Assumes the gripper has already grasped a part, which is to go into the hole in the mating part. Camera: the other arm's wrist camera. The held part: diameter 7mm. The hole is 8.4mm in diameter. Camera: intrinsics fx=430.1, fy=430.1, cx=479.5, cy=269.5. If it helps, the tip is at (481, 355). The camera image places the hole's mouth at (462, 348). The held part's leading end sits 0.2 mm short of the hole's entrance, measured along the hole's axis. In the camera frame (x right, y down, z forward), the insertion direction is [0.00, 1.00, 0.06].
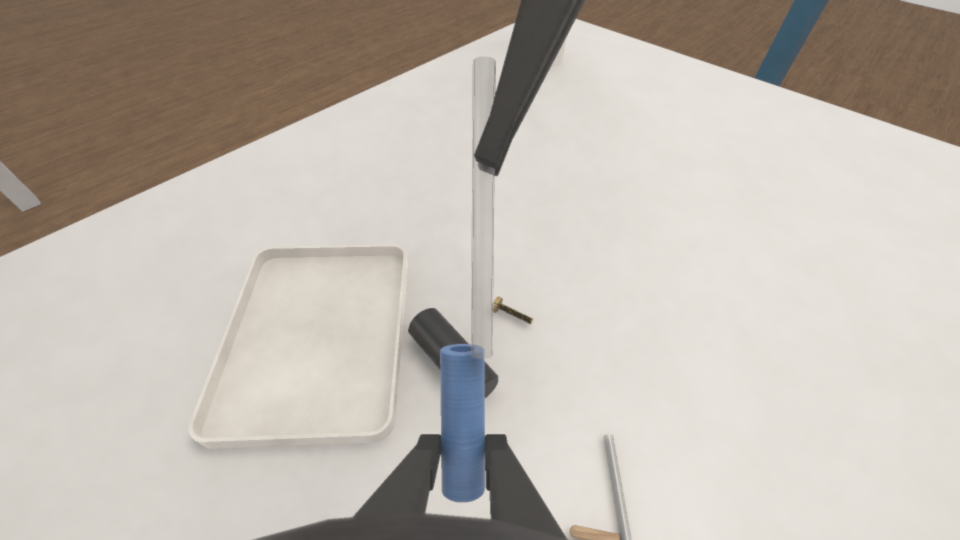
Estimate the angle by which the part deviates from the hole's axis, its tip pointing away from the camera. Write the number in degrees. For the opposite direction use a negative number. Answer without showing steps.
1

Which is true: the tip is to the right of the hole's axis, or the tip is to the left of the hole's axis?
Right

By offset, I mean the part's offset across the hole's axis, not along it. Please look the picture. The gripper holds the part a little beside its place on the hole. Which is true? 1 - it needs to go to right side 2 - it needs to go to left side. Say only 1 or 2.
2

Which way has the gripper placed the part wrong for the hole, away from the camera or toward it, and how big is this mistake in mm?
Toward the camera, 10 mm.

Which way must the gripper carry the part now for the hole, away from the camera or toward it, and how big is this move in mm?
Away from the camera, 10 mm.
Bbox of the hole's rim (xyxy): [450, 345, 474, 352]
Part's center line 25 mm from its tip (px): (482, 277)
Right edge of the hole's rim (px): (474, 348)
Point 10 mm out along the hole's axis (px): (462, 319)
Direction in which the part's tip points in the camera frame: [-0.01, 1.00, 0.08]
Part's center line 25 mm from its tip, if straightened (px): (481, 277)
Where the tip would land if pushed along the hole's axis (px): (481, 356)
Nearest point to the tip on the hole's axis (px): (462, 348)
